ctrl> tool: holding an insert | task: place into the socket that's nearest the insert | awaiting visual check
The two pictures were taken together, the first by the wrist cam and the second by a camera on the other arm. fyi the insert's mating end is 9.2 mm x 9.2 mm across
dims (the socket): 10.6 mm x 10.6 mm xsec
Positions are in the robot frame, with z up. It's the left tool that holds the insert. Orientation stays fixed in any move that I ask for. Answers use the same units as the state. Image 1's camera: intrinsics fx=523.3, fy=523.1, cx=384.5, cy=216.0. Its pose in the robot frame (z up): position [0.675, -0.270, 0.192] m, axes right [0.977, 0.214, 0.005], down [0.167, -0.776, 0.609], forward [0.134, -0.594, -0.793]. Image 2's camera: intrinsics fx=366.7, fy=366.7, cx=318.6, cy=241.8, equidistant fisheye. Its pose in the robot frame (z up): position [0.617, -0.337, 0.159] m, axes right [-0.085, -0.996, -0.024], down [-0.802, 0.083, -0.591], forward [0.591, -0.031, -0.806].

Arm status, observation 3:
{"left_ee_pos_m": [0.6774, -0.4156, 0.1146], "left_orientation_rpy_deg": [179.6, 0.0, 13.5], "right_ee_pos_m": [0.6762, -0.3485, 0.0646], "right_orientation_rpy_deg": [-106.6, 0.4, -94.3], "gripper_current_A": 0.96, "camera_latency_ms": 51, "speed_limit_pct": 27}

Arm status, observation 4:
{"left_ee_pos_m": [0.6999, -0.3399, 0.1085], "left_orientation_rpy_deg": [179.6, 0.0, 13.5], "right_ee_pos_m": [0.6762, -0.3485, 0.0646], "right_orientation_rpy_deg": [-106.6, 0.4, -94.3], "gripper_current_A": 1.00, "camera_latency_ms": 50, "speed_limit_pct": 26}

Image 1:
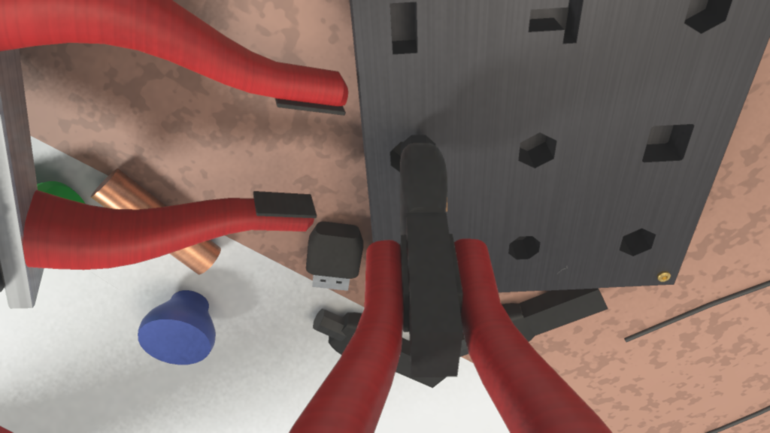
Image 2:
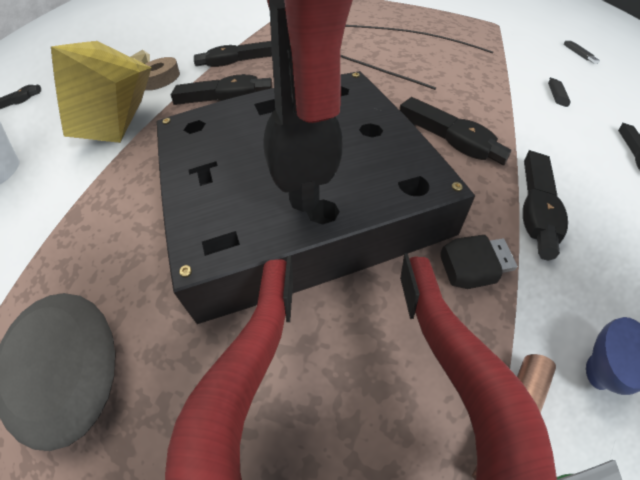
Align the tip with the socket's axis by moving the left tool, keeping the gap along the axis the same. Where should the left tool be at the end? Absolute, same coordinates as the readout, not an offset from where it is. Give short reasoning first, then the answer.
Now at [0.6999, -0.3399, 0.1085]
Move by [-0.0007, -0.0061, 0.0000]
x: 0.6999 - 0.0007 = 0.6992
y: -0.3399 - 0.0061 = -0.3460
z: 0.1085 + 0.0000 = 0.1085
Answer: [0.6992, -0.3460, 0.1085]

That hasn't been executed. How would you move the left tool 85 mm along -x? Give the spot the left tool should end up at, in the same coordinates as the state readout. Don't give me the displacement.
[0.6149, -0.3399, 0.1085]

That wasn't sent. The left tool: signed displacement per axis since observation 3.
[0.0225, 0.0757, -0.0061]

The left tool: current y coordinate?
-0.3399 m
